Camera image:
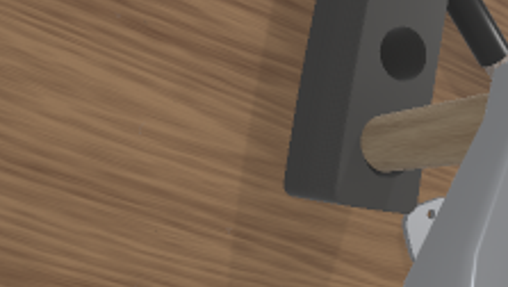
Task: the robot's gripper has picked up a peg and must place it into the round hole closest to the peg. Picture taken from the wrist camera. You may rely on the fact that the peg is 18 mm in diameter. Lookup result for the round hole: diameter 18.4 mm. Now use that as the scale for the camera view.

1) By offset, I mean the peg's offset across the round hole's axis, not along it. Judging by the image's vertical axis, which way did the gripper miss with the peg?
Up

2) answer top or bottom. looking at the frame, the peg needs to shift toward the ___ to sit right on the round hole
bottom

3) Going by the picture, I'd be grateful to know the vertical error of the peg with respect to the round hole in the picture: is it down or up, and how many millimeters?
Up, 2.1 mm

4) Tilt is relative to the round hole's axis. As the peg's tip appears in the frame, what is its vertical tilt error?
Tip tilted down

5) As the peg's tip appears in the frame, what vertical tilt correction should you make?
Tip tilted up

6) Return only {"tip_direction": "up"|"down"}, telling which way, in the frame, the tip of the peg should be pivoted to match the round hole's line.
{"tip_direction": "up"}

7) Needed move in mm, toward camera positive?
-2.8 mm

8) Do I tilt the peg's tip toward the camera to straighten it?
No.

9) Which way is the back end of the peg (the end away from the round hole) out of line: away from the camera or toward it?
Away from the camera

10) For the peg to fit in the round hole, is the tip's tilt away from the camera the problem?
No
